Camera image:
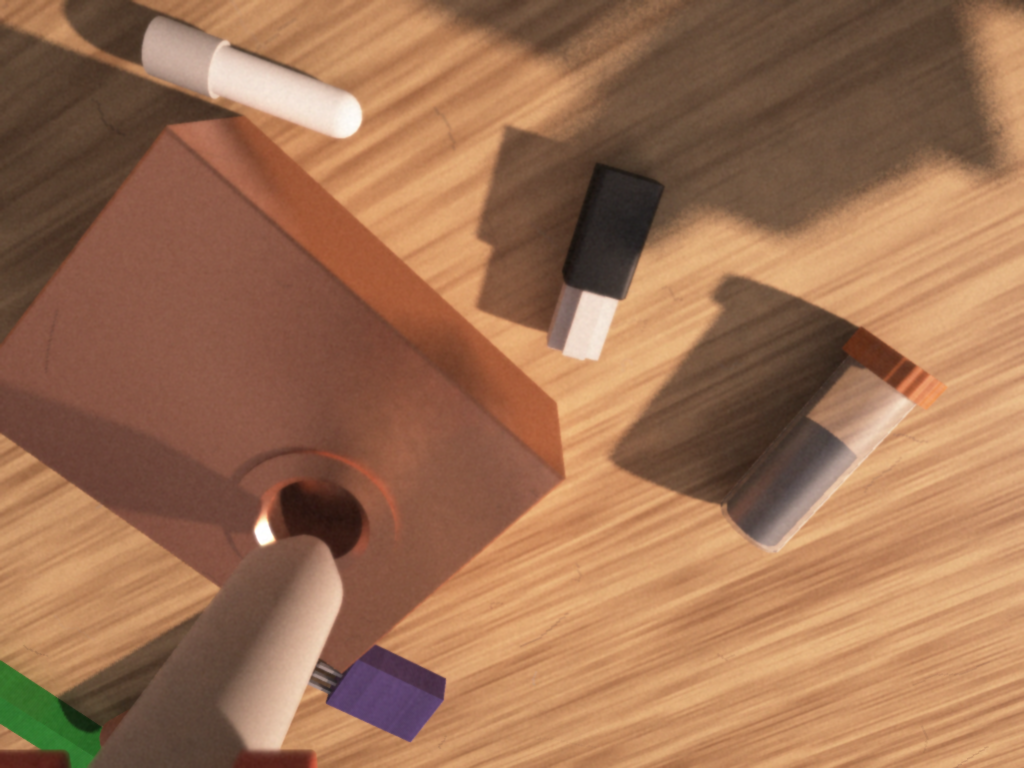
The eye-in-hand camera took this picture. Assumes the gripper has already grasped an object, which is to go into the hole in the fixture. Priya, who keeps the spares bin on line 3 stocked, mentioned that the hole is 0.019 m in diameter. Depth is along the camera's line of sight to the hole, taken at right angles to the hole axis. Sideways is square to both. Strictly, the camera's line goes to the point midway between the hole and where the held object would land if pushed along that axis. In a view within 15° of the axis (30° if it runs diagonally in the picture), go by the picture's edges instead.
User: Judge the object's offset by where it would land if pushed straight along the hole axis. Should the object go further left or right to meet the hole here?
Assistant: left
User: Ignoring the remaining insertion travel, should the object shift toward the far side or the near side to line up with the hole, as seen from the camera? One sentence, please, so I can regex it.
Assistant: It should shift toward the near side.
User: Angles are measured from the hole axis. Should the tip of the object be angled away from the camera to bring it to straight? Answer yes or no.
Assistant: no
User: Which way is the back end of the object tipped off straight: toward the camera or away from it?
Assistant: The back end is tipped toward the camera.
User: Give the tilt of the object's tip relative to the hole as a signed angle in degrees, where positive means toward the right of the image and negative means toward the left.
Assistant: +3°
